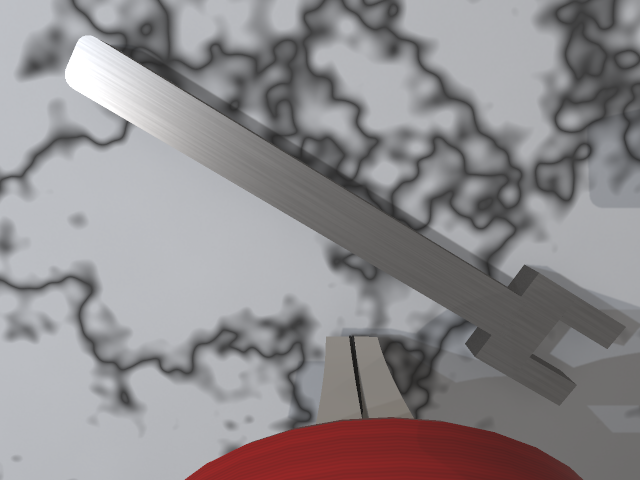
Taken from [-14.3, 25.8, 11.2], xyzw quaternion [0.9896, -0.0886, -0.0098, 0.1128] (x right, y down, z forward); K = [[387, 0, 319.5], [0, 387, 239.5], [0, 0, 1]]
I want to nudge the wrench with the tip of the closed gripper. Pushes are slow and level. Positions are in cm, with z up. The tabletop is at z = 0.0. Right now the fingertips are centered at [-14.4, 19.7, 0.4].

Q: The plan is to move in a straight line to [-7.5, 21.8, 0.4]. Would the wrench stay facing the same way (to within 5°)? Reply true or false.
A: false
